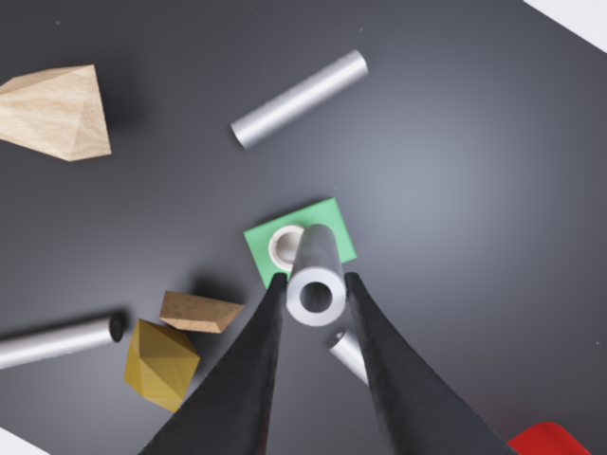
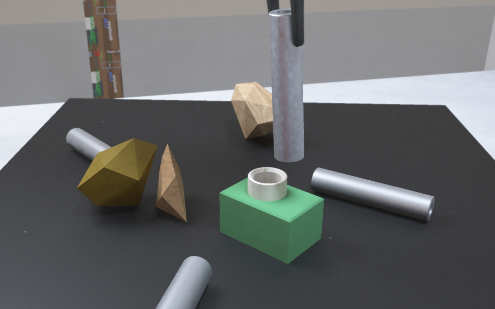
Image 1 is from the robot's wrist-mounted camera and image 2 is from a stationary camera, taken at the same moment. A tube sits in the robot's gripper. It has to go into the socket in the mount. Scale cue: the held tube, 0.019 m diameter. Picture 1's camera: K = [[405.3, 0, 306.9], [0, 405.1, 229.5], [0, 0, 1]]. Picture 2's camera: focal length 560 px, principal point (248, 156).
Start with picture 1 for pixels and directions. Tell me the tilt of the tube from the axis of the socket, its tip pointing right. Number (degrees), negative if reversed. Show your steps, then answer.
Tip at (317, 241)
50 mm back along its center line: (317, 264)
If it were straight, that would be at (319, 256)
The difference has a component of 2.8 px left
At about 2.48 px/mm, that's 2.8 / 2.48 = 1.1 mm
Its tail end leans asin(1.1 / 50) = 1° that way, so its tip points right
Answer: 1
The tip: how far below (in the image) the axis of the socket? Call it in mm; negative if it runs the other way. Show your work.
Tip at (317, 241), socket at (291, 248)
Gap along the axis ≈ 19.1 mm
Pushed straight in, it lands at (317, 237)
Its miss has a component of 11.5 px toward the top of the picture
Scale that way ≈ 1.73 px/mm
Offset = 11.5 / 1.73 = 6.6 mm
Answer: -6.6
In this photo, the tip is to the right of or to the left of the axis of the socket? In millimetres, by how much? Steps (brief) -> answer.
Tip at (317, 241), socket at (291, 248)
Gap along the axis ≈ 19.1 mm
Pushed straight in, it lands at (317, 237)
Its miss has a component of 25.5 px right
Scale that way ≈ 1.74 px/mm
Offset = 25.5 / 1.74 = 14.7 mm
Answer: right, 14.7 mm
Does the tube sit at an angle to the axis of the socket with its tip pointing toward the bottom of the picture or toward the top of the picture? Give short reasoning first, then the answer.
Tip at (317, 241)
50 mm back along its center line: (317, 264)
If it were straight, that would be at (319, 256)
The difference has a component of 8.3 px toward the bottom of the picture
At about 2.45 px/mm, that's 8.3 / 2.45 = 3.4 mm
Its tail end leans asin(3.4 / 50) = 4° that way, so its tip points toward the top of the picture
Answer: up
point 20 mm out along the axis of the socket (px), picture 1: (289, 254)
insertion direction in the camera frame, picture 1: [0.01, -0.09, 1.00]
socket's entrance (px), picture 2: (267, 175)
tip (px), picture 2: (289, 155)
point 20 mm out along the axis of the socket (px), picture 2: (268, 148)
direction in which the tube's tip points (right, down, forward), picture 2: [0.06, 0.90, 0.43]
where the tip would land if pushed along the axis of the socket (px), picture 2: (287, 182)
